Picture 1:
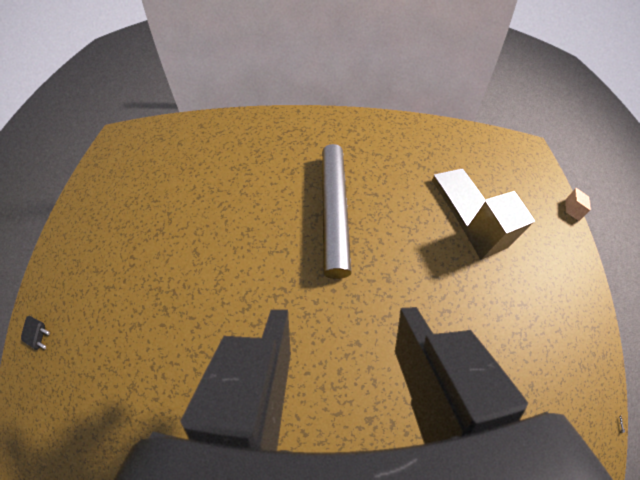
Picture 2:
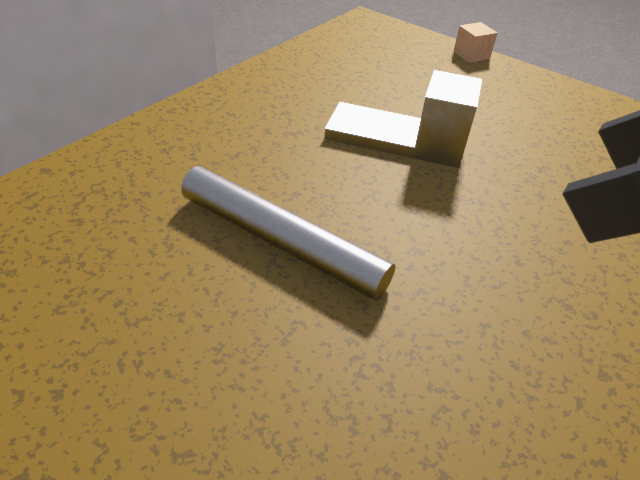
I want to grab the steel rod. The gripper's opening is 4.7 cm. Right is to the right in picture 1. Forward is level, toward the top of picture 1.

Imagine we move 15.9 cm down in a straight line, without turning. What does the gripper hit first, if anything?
The table
